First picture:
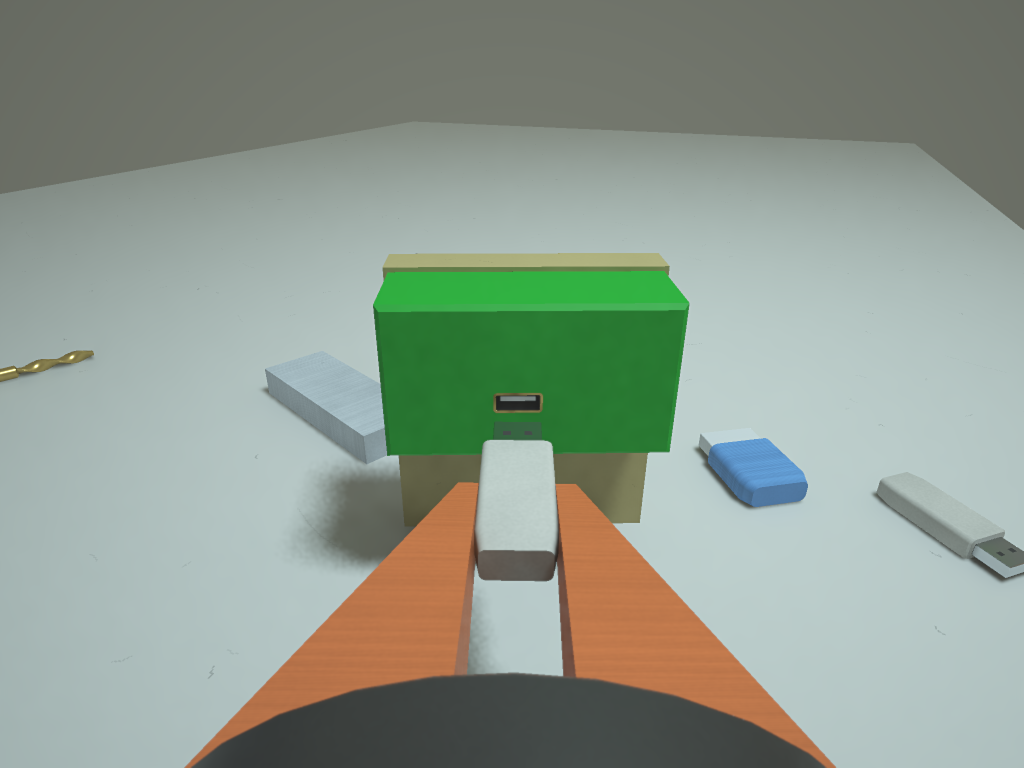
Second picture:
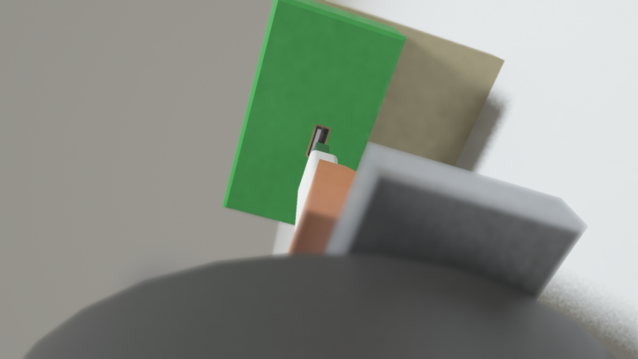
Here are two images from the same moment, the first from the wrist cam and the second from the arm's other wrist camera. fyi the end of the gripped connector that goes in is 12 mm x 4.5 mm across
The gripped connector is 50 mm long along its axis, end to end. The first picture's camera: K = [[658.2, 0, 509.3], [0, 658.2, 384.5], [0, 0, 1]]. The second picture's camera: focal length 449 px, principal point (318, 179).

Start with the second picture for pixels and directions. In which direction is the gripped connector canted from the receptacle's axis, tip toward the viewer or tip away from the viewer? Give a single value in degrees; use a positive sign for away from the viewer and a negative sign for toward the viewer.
-2
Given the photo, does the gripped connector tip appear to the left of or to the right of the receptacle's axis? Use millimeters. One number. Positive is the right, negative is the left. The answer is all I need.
-0.4
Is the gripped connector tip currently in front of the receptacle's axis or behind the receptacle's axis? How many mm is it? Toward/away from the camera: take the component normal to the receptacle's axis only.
Behind, 0.6 mm
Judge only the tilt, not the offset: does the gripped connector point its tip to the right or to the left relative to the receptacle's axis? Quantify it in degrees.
Right, 1°
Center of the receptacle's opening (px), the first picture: (518, 402)
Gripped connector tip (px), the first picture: (517, 429)
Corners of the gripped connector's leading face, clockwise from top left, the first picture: (494, 421), (541, 421), (540, 436), (494, 436)
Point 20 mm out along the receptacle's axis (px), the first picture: (521, 441)
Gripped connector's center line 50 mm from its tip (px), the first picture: (516, 565)
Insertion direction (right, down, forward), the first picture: [-0.03, -0.45, 0.89]
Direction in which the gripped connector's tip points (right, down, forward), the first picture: [0.02, -0.45, 0.89]
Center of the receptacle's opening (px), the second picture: (318, 142)
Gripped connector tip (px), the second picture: (317, 158)
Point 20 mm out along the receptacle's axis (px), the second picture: (318, 163)
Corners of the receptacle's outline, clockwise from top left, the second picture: (316, 125), (329, 129), (319, 159), (307, 155)
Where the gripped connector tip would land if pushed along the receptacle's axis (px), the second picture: (317, 144)
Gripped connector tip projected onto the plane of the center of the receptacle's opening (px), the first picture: (515, 402)
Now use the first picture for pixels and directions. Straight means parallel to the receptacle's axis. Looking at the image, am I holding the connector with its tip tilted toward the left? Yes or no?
No
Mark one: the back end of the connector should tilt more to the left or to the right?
right
